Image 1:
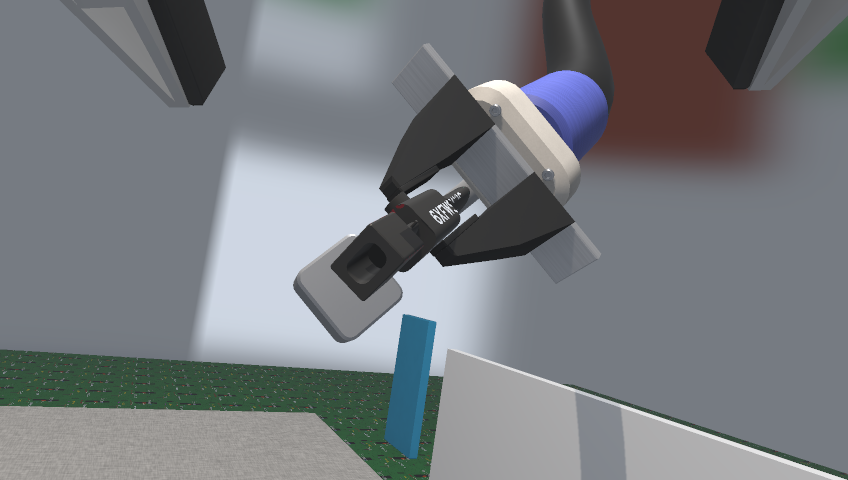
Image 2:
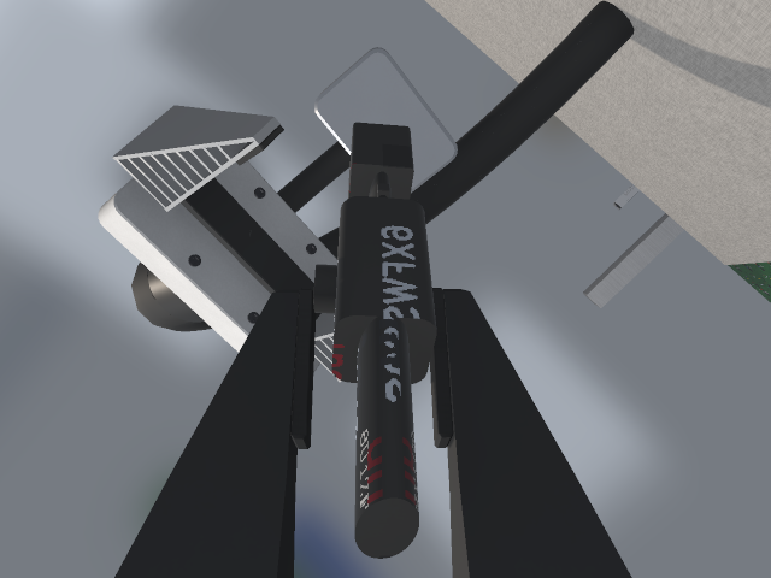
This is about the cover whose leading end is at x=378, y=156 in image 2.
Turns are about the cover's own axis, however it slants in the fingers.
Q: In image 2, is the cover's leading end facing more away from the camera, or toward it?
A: away
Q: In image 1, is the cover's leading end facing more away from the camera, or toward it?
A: toward
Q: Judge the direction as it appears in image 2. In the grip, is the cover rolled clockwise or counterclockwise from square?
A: clockwise
